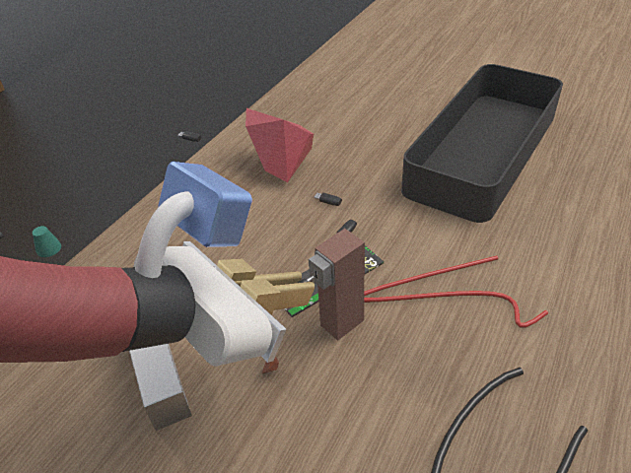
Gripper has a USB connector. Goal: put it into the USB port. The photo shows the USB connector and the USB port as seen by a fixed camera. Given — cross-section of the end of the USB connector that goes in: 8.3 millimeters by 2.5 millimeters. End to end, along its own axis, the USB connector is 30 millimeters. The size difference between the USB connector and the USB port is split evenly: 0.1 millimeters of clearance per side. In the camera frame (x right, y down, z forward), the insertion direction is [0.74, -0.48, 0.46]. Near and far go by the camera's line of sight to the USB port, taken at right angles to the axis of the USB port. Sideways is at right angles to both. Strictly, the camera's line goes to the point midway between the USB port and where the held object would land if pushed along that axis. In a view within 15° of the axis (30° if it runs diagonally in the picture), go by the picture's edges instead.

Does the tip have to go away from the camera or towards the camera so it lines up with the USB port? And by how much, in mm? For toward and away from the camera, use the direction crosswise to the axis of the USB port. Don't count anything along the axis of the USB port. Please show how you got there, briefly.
Tip at (313, 279), USB port at (316, 274)
Gap along the axis ≈ 3.0 mm
Pushed straight in, it lands at (316, 277)
Its miss has a component of 1.3 px away from the camera
Scale that way ≈ 0.55 px/mm
Offset = 1.3 / 0.55 = 2.4 mm
So: Towards, 2.4 mm
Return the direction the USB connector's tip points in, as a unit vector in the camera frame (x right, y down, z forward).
[0.74, -0.48, 0.46]
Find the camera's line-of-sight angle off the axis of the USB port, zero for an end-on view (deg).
65°
